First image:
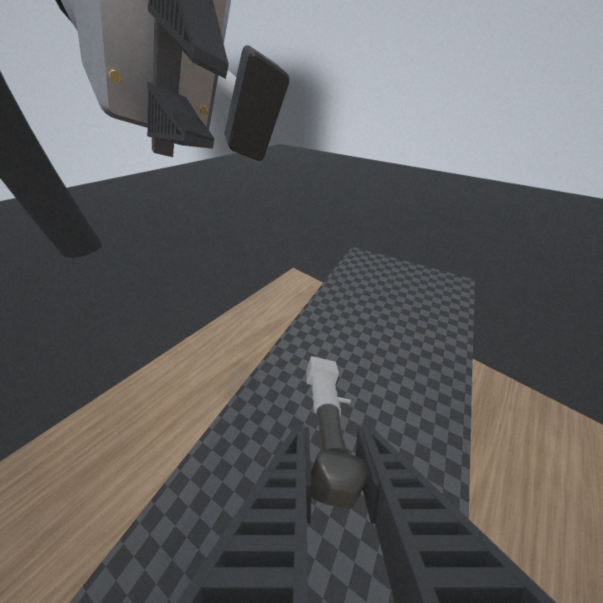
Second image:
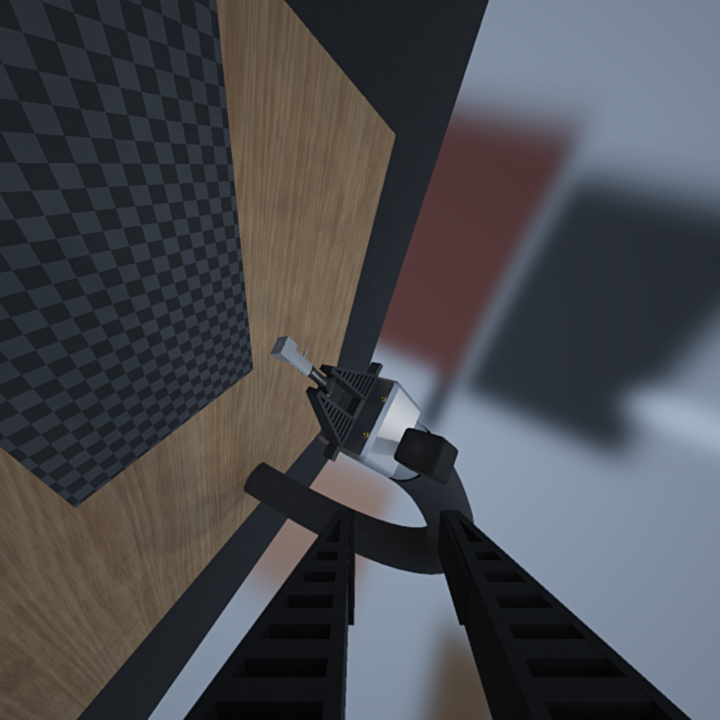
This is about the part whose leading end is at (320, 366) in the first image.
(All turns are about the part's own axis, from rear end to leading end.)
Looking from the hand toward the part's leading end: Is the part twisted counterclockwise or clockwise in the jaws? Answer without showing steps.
Clockwise
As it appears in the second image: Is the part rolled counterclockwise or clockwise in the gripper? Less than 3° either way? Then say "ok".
Counterclockwise
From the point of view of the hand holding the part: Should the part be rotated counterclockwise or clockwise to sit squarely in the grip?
Counterclockwise
